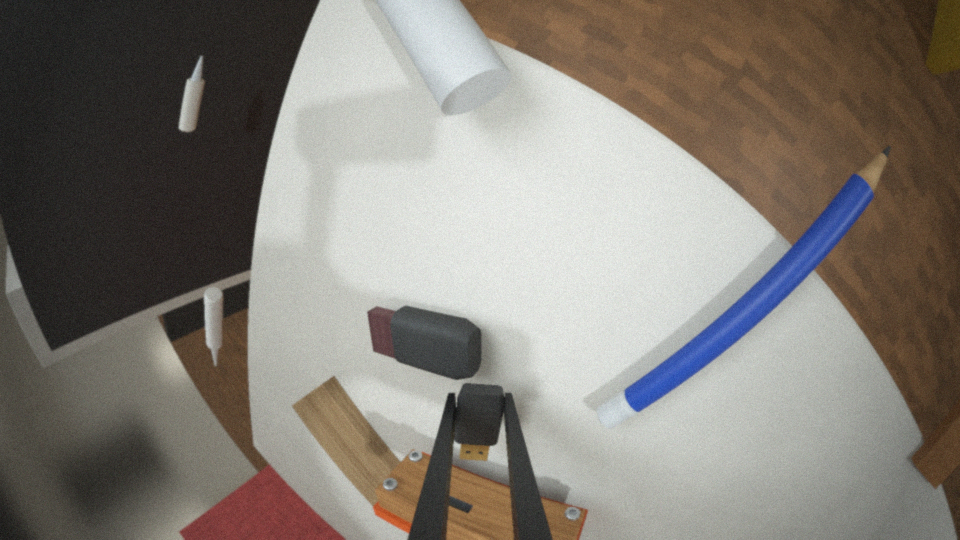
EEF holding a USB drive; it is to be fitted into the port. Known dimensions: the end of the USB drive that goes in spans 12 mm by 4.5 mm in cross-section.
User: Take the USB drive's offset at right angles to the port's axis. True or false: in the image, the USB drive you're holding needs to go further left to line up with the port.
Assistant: True

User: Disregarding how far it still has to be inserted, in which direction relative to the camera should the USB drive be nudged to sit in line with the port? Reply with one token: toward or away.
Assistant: toward

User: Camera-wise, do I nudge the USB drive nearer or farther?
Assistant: nearer

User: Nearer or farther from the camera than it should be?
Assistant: farther

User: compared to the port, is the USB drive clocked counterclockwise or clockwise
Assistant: counterclockwise

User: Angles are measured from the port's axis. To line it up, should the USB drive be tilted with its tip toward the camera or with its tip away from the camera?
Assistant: Tilt it 2° with its tip toward the camera.

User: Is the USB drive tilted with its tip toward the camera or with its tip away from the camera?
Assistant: It's tilted 2° with its tip away from the camera.

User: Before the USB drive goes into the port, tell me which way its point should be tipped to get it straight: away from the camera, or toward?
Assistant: Toward

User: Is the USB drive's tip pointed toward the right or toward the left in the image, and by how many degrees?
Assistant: Toward the left, 3°

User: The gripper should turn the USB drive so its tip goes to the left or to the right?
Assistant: So the tip goes to the right.

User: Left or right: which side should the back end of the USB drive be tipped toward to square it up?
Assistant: Left
